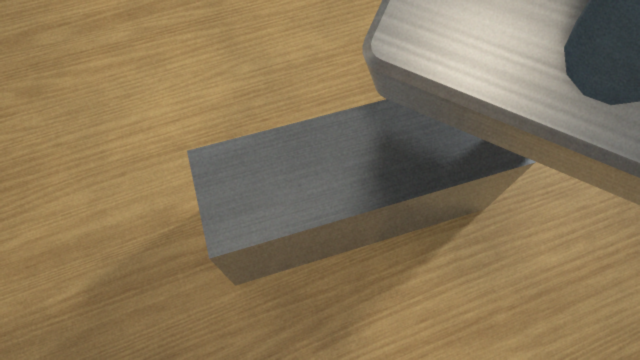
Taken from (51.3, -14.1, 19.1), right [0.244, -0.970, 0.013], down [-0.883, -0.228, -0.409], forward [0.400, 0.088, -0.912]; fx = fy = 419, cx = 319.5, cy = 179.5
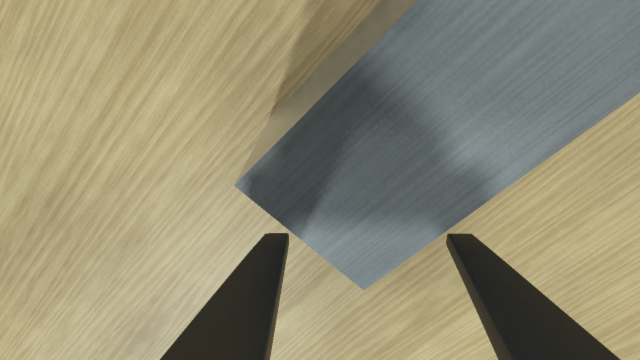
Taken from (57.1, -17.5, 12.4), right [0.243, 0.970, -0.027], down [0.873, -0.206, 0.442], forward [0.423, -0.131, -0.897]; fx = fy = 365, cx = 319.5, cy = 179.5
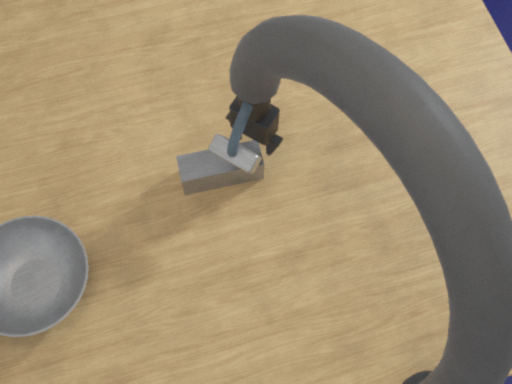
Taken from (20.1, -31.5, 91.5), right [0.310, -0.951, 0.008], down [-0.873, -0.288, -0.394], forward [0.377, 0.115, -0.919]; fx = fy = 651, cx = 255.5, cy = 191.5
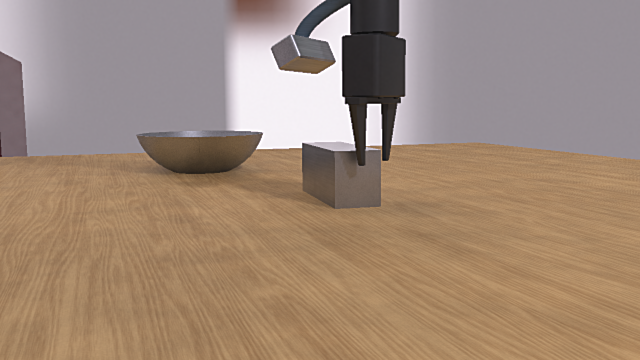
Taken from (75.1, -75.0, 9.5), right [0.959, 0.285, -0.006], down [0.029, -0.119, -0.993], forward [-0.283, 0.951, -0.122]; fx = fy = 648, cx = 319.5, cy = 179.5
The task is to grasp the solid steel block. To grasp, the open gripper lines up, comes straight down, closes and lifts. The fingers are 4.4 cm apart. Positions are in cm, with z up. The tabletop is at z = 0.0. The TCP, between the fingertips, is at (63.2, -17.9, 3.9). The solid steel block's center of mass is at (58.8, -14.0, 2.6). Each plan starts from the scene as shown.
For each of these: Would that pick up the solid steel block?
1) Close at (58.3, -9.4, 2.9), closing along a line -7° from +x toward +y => No
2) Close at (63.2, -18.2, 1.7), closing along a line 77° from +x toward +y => No
